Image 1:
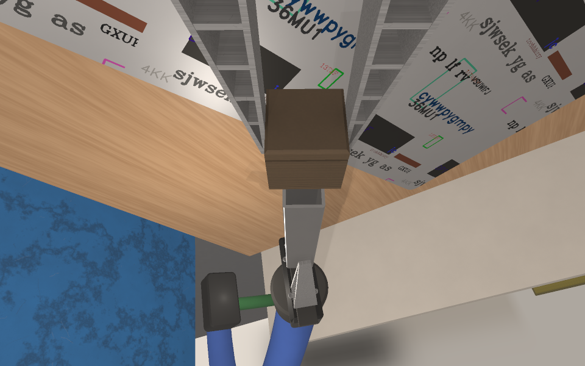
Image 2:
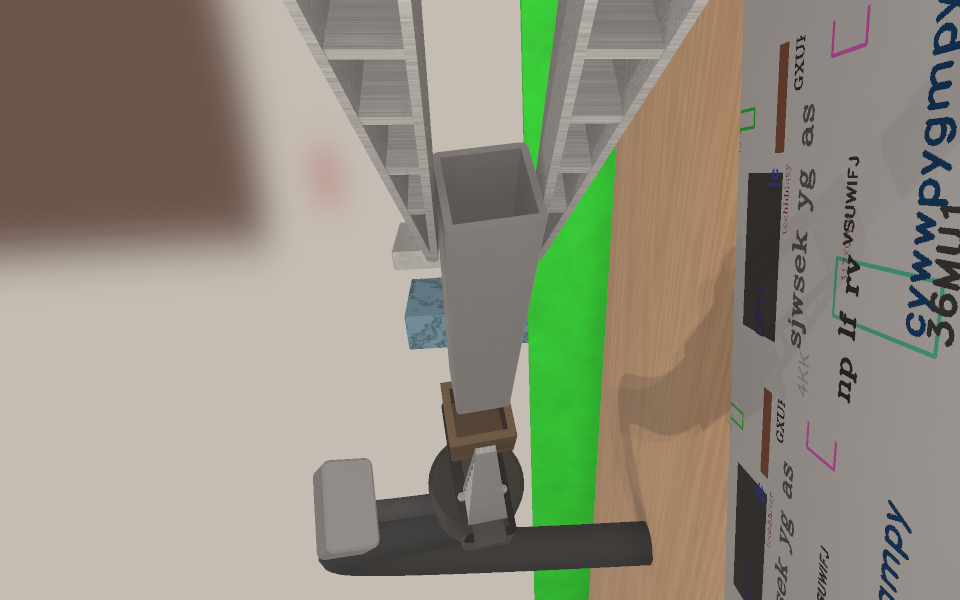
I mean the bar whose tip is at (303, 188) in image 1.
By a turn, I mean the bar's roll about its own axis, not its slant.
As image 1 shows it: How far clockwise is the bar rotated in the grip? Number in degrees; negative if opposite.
9
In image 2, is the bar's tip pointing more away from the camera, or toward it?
away
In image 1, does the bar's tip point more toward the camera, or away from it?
toward
